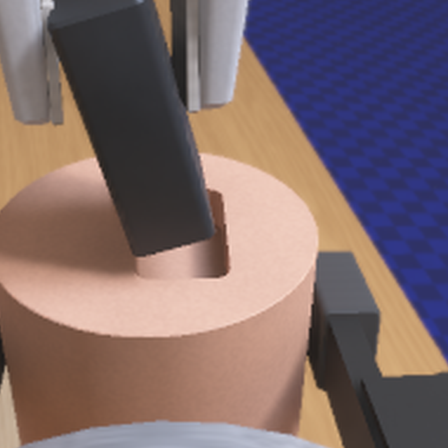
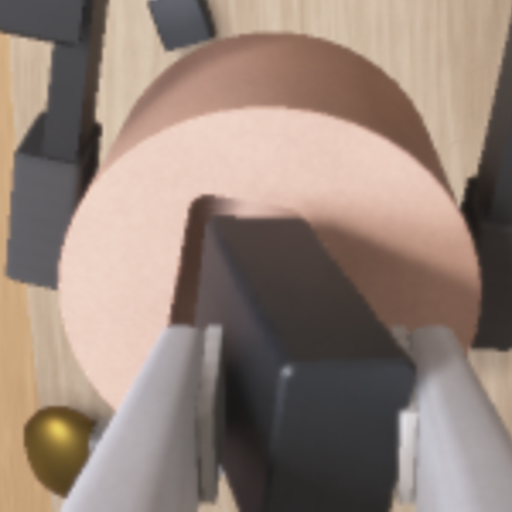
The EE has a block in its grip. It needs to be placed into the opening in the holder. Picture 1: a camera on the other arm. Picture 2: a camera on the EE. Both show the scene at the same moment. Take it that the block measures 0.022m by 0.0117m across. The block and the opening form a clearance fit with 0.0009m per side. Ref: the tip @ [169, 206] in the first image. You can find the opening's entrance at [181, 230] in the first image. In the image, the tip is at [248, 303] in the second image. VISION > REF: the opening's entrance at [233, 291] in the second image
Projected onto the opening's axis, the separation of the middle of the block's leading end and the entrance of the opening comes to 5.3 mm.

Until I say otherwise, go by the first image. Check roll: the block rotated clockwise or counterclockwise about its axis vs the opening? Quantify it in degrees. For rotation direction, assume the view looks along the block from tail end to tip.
counterclockwise, 4 deg
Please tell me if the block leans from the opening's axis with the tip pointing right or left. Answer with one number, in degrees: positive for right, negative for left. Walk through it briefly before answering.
Tip at [169, 206]
30 mm back along its center line: [105, 13]
If it were straight, that would be at [164, 1]
The difference has a component of 59.7 px left
At about 8.06 px/mm, that's 59.7 / 8.06 = 7.4 mm
Its tail end leans asin(7.4 / 30) = 14° that way, so its tip points right
So: 14
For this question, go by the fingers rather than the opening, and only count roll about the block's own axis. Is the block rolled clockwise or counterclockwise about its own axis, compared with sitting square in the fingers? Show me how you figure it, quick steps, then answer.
Across its tip, its midline runs from [133, 215] to [205, 196]
Square in the fingers, that would run from [134, 218] to [204, 194]
So it's rolled about 7° clockwise
So: clockwise
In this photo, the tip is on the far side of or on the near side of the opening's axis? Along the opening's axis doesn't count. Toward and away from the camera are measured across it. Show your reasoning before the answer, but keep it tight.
The first image: tip at [169, 206], opening at [181, 230]
The second image: tip at [248, 303], opening at [233, 291]
Let g be the gap along the axis, d the offset away from the first image's camera, and s the offset to the right in the first image
s ≈ -1.7 mm
In the first image it looks 3.6 mm out along the axis: 0.83 g + 0.56 d = 3.6
In the second image it looks 1.1 mm out along the axis: 0.43 g + 0.9 d - 0.06 s = 1.1
Solving: g = 5.3 mm, d = -1.4 mm
So: near side
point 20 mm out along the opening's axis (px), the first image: [179, 108]
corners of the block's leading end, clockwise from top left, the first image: [131, 178], [197, 159], [213, 238], [136, 258]
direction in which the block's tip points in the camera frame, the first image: [0.27, 0.76, 0.59]
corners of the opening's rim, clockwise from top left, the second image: [191, 190], [309, 211], [273, 384], [160, 365]
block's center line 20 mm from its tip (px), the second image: [293, 390]
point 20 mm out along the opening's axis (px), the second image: [223, 373]
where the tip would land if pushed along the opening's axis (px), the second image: [250, 283]
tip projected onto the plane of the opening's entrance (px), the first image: [169, 236]
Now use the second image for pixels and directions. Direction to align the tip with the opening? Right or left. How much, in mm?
left, 1.8 mm
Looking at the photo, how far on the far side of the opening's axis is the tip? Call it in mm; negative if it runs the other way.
-1.4
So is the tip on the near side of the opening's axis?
yes
